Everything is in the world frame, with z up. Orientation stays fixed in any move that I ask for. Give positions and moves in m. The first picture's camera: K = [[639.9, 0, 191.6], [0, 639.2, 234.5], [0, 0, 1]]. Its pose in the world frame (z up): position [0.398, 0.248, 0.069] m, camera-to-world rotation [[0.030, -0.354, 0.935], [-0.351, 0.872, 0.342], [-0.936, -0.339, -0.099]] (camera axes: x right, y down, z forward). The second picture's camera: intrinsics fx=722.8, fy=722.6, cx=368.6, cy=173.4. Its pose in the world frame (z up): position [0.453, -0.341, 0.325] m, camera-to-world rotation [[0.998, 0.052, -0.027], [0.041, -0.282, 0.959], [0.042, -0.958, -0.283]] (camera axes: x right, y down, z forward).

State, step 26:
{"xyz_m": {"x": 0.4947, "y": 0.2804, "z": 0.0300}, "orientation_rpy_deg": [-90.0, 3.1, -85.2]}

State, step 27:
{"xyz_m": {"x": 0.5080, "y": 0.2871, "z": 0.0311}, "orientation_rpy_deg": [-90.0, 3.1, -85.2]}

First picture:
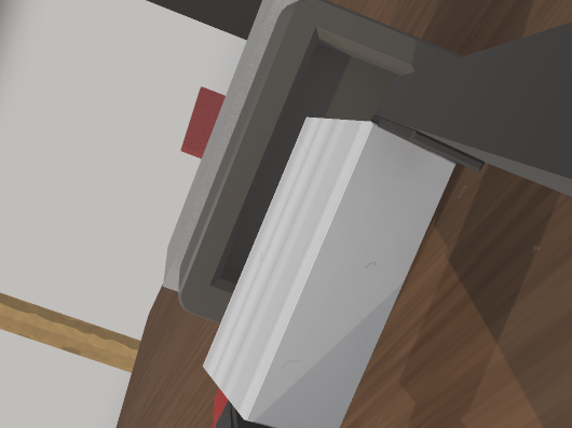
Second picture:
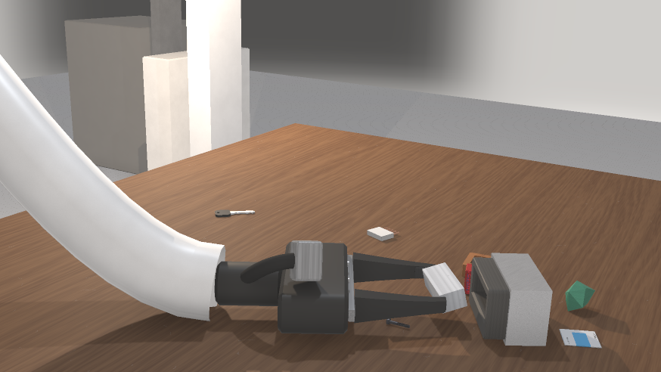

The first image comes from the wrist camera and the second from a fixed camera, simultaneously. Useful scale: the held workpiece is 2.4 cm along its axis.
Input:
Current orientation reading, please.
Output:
[-90.0, 3.1, -85.2]
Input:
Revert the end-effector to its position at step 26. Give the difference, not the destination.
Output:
{"x": -0.0133, "y": -0.0067, "z": -0.0011}
